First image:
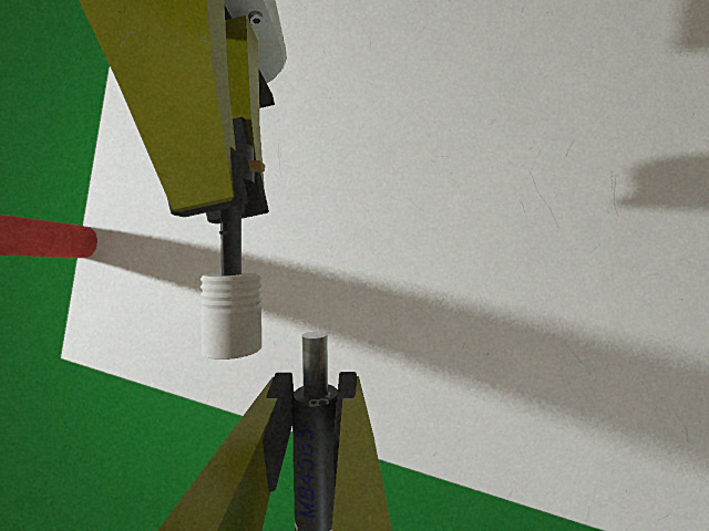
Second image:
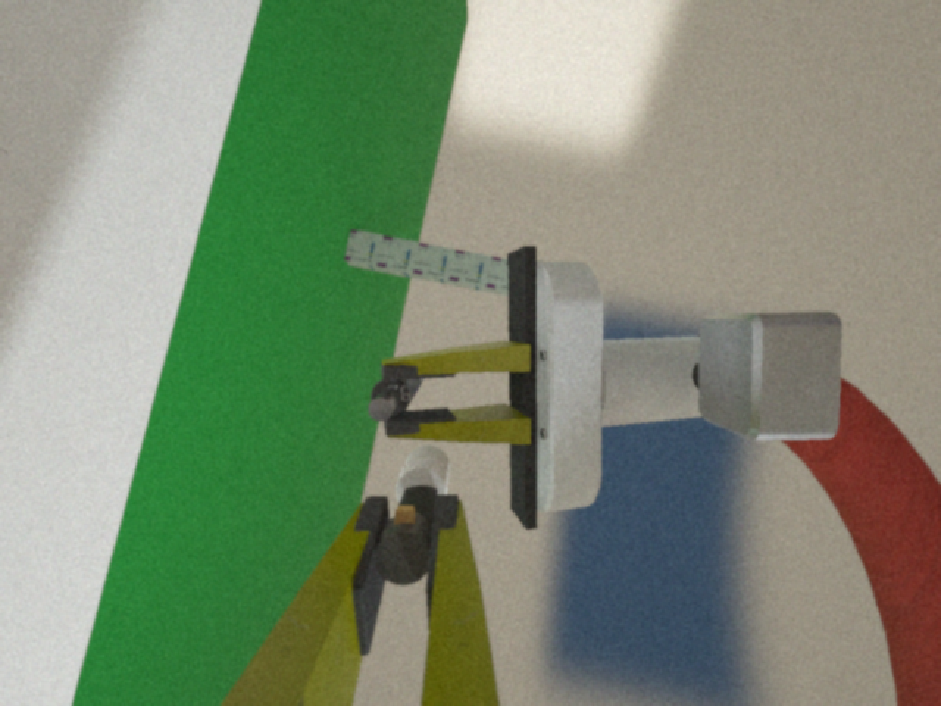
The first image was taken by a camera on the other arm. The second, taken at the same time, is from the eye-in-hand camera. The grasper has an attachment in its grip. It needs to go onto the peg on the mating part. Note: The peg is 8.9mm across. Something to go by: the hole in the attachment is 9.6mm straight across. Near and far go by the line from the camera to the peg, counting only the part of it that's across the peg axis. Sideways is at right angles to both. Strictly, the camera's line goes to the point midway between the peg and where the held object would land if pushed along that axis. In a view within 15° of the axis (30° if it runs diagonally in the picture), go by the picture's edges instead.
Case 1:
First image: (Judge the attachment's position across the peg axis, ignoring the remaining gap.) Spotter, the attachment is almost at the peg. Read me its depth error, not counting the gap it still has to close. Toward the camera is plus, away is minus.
+10.6 mm
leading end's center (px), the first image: (232, 350)
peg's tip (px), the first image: (314, 334)
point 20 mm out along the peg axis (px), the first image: (313, 278)
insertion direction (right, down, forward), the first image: [0.01, 1.00, 0.05]
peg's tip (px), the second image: (380, 409)
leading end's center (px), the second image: (427, 466)
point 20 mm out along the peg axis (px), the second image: (367, 423)
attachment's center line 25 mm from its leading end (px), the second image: (420, 494)
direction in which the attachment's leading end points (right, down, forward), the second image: [-0.01, -0.07, 1.00]
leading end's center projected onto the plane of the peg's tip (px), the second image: (427, 466)
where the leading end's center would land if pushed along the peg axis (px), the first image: (232, 351)
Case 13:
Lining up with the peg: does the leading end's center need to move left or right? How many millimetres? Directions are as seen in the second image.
25.1 mm left
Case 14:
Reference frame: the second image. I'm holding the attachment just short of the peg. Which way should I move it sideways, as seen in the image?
Left.
